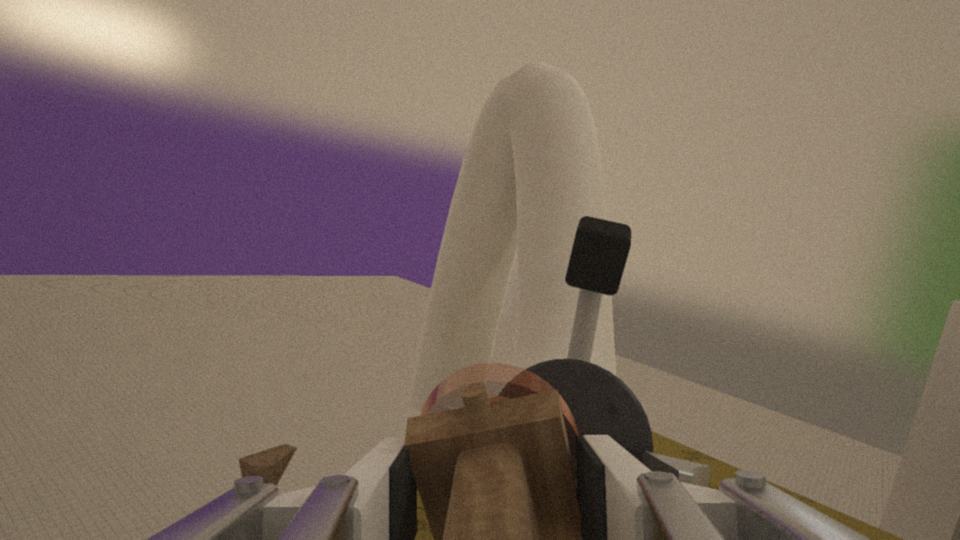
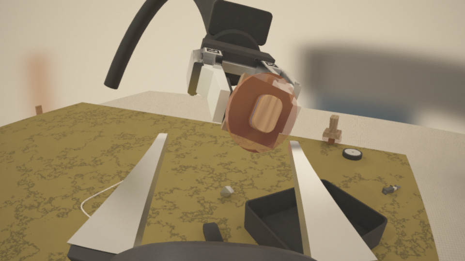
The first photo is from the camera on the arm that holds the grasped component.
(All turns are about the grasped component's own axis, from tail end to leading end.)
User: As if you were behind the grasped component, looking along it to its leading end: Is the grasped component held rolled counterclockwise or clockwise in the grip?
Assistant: counterclockwise
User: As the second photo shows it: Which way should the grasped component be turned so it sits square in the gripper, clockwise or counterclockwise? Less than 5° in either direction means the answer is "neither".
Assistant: counterclockwise
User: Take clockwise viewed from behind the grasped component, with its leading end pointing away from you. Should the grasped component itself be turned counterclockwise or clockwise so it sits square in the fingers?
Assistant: clockwise
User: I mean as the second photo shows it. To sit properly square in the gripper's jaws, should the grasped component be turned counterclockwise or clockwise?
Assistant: counterclockwise
